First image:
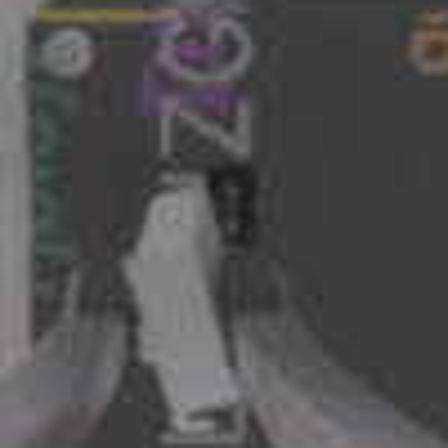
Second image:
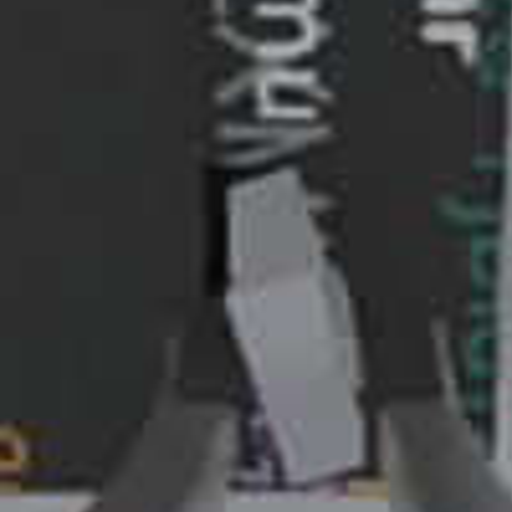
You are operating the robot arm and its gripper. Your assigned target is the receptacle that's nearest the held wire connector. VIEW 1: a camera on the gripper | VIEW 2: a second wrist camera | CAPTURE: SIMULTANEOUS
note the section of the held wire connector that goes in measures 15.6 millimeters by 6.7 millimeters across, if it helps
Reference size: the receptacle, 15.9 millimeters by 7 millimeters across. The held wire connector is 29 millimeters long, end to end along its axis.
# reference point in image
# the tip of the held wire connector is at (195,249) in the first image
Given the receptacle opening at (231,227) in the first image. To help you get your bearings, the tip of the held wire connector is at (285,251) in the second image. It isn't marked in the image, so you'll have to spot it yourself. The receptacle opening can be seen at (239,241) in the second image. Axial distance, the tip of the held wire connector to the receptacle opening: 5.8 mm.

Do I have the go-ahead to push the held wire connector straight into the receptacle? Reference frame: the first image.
No. Swing the held wire connector's back end 3.2° right, pivoting on its tip. Twist it 17.2° clockwise, as seen from its back end. Shift the held wire connector 4.6 mm right and 0.7 mm to the near side. Then push it straight in.

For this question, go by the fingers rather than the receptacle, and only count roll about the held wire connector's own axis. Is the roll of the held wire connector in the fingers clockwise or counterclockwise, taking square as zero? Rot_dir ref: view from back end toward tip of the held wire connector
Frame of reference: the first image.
counterclockwise

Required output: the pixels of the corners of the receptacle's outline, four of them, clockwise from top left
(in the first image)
(204,166), (260,166), (258,288), (203,287)

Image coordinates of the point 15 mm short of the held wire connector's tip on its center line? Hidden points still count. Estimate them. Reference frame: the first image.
(189,288)

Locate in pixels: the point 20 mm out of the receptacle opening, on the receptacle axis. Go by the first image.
(237,276)

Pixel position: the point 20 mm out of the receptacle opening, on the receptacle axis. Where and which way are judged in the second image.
(231,322)

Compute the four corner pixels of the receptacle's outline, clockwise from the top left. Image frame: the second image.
(201,163), (274,163), (275,316), (205,316)

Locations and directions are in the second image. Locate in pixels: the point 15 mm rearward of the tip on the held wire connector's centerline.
(293,313)

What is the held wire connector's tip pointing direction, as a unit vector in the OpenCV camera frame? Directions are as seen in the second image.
[-0.06, -0.35, 0.93]

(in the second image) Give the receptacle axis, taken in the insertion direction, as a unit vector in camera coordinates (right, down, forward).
[0.00, -0.36, 0.93]

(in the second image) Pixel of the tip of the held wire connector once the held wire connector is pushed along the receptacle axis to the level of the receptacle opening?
(286,230)

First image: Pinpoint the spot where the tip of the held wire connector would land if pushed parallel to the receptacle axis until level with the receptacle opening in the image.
(195,236)
